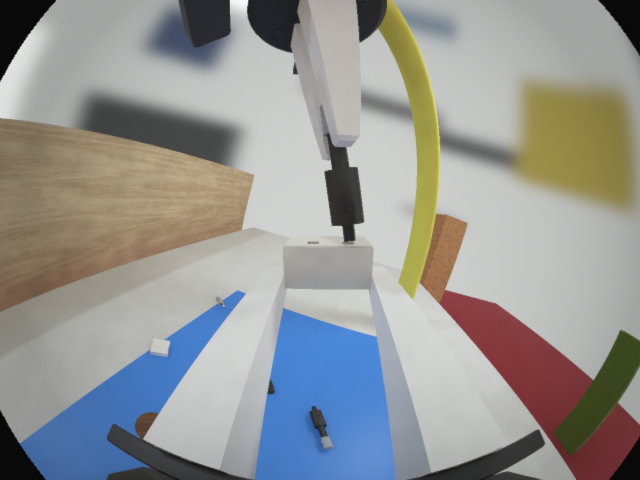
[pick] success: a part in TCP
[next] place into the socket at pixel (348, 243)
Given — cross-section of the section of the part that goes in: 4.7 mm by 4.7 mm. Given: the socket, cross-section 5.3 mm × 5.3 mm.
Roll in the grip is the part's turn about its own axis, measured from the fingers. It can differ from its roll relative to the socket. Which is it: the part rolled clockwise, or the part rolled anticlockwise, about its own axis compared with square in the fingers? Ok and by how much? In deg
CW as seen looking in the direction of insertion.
Can't tell exactly from this view: somewhere between 40° clockwise and 2° anticlockwise. I'd look again from closer, or from another side.
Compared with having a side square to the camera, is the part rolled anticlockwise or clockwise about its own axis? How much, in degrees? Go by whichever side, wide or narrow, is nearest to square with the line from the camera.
Unclear from this view: probably between 28° clockwise and 14° anticlockwise. A closer look or another angle would help.
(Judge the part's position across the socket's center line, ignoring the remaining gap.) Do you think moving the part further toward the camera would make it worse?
Yes
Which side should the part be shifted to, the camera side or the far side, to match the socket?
The far side, 6.9 mm.
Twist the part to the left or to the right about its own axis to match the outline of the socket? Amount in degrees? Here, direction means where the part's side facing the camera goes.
Can't tell exactly from this view: probably between 20° left and 22° right. I'd look again from closer, or from another side.
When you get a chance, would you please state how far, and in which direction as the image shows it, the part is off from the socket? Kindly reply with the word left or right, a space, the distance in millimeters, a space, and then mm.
right 0.7 mm
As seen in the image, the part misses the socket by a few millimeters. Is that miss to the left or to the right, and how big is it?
To the right, 0.7 mm
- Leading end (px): (350, 240)
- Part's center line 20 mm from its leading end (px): (344, 193)
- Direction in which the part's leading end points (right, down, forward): [0.14, 0.96, 0.23]
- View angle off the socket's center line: 77°
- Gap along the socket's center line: 2.8 mm
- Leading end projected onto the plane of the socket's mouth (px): (349, 246)
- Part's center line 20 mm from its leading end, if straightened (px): (351, 192)
